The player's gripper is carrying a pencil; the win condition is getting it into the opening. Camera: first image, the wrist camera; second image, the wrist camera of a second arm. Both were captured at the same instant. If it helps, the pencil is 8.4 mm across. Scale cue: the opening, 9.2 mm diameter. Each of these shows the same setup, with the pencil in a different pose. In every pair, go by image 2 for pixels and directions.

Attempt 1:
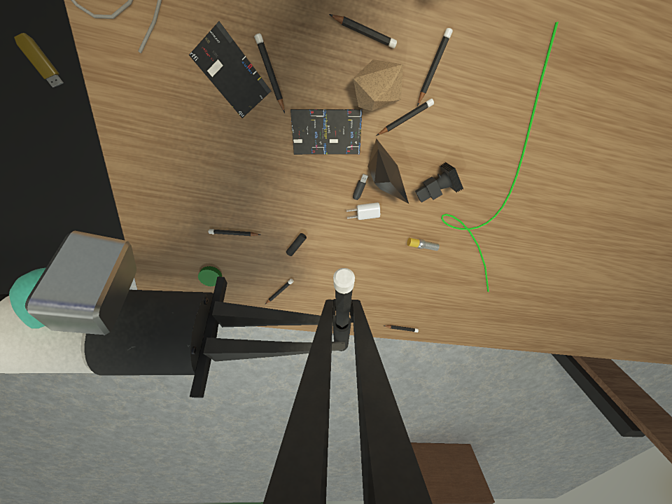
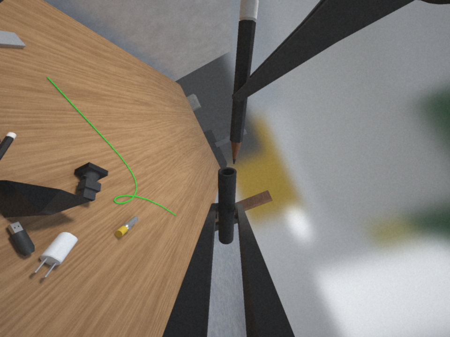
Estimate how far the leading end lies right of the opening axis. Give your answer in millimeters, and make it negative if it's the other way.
4
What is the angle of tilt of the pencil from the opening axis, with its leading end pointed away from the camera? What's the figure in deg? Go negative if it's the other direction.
0
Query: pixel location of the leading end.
(233, 163)
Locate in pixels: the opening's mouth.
(227, 171)
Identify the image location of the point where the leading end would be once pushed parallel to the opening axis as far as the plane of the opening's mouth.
(233, 171)
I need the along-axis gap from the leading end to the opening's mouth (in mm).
6 mm

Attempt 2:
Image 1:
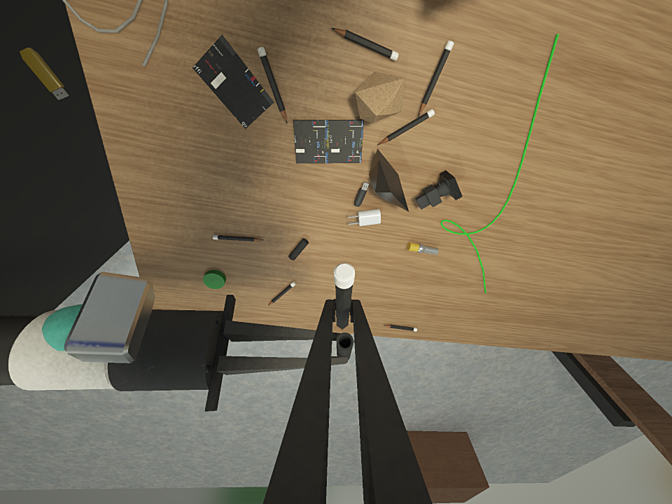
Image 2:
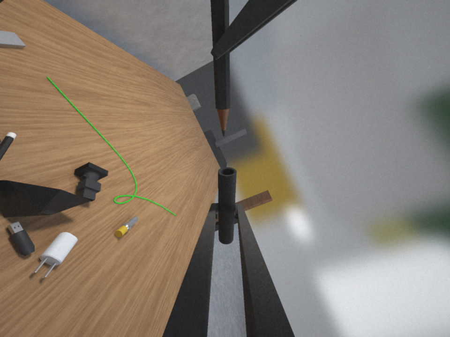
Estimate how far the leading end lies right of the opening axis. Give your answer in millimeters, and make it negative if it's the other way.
-3
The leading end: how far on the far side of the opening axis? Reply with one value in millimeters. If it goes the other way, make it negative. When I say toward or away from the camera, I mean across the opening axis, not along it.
-2
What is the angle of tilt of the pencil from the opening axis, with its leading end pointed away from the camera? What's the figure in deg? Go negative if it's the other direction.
0
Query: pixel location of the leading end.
(223, 136)
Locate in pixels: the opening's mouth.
(227, 171)
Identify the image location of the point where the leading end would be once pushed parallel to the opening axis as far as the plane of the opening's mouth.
(223, 173)
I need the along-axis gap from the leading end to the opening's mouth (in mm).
26 mm

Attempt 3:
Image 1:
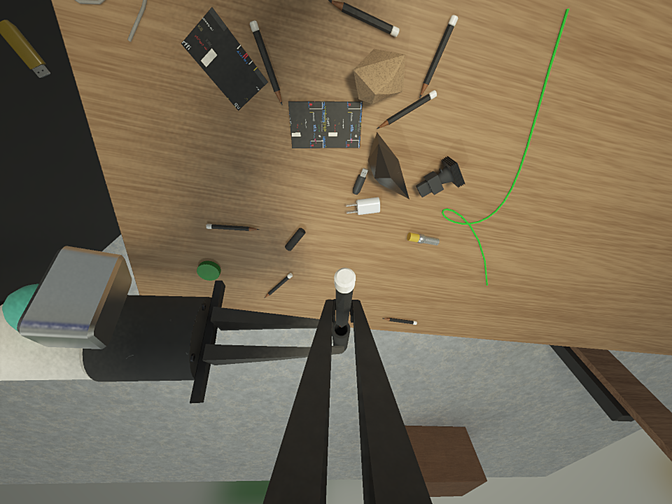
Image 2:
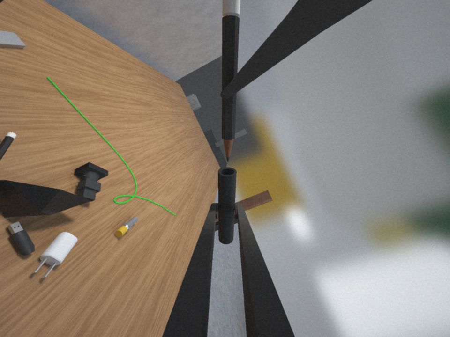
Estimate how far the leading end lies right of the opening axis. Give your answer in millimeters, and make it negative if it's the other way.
0
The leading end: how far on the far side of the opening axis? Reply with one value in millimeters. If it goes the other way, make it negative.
0
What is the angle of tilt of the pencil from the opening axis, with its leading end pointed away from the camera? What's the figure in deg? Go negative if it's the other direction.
0
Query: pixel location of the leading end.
(227, 161)
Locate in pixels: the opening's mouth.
(227, 171)
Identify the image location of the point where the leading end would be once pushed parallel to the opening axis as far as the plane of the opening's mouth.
(227, 171)
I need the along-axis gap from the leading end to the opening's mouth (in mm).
8 mm

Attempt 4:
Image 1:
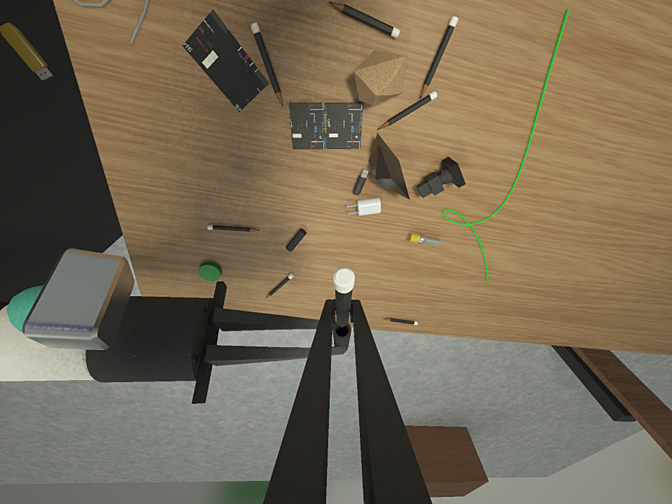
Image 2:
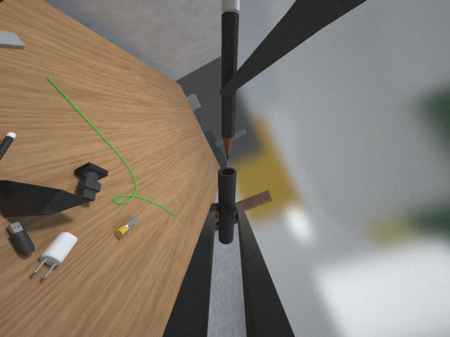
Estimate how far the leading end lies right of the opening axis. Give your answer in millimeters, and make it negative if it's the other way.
0
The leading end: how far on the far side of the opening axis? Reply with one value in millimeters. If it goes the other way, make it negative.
0
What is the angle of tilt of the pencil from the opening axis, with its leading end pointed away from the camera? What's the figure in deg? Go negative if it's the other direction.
0
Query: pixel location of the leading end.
(227, 160)
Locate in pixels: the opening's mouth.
(227, 171)
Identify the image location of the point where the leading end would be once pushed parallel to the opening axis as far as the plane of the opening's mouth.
(227, 171)
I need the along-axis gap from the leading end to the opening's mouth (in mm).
9 mm

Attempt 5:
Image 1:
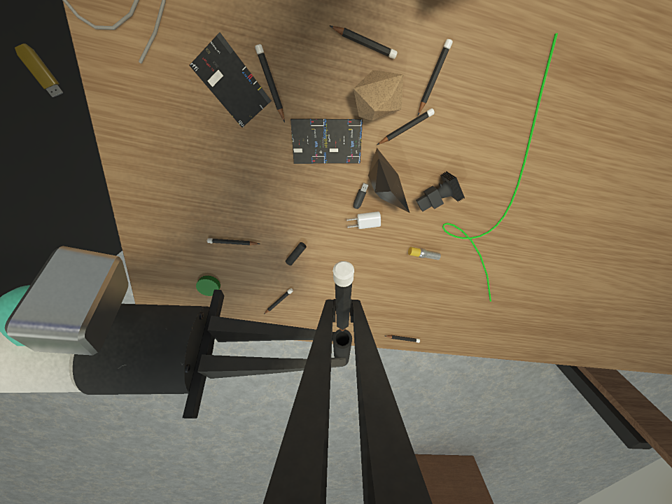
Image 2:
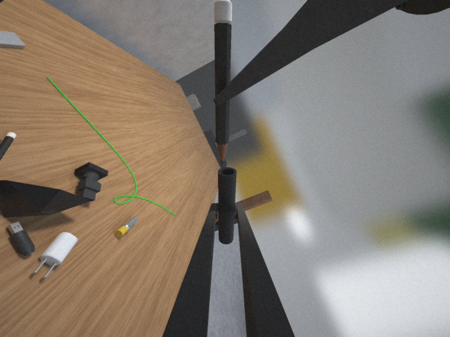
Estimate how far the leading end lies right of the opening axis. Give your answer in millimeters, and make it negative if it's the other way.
-4
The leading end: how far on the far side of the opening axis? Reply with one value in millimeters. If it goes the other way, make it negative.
0
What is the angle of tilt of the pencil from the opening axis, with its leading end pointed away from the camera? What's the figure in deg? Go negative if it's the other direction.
0
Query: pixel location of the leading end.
(222, 165)
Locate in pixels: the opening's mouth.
(227, 171)
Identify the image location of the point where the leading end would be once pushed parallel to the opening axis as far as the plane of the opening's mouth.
(222, 171)
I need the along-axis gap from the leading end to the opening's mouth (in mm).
5 mm
